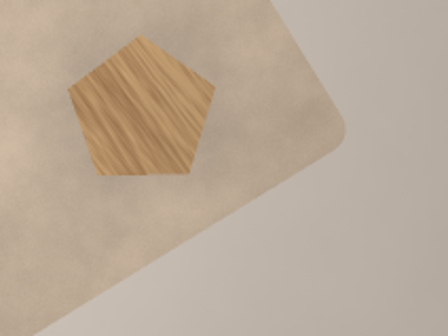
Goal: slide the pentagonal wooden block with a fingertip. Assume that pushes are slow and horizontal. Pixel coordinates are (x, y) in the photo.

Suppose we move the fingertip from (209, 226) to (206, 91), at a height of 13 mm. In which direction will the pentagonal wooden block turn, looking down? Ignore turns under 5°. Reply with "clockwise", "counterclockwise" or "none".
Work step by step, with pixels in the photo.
In the photo, it goes mostly up.
The center of mass is at (141, 113).
The push's line passes right of the center of mass.
Pushing up, right of the center of mass, turns it counterclockwise.
Answer: counterclockwise
